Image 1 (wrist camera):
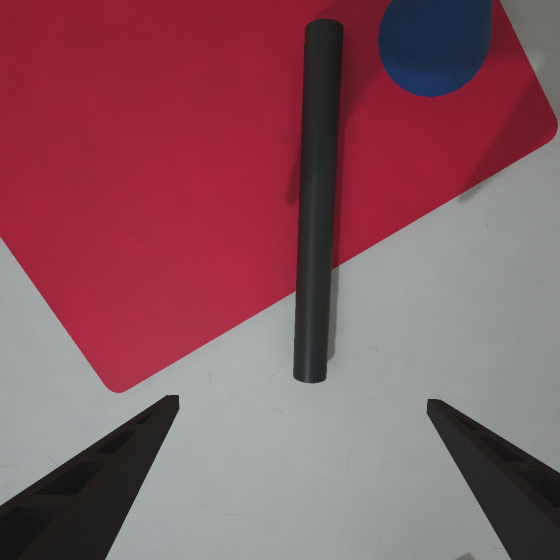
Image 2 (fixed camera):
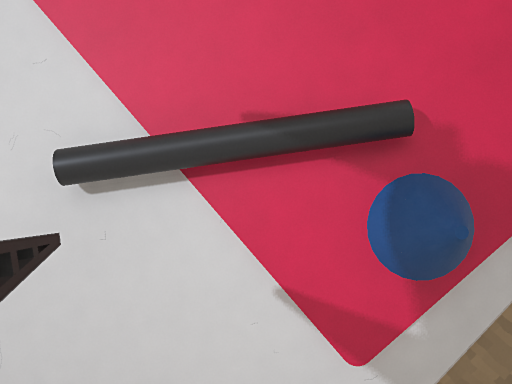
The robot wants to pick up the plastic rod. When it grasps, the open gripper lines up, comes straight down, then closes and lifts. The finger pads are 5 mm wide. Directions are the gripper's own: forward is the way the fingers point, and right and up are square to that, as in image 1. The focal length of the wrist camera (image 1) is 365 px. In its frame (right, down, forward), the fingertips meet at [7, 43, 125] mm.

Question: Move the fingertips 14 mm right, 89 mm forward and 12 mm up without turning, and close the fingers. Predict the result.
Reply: It's held firmly, and lifts cleanly.

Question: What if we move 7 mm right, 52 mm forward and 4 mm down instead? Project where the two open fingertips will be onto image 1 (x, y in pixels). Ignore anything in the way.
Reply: [225, 359] and [400, 361]

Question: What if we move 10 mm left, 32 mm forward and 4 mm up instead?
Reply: [178, 358] and [376, 360]
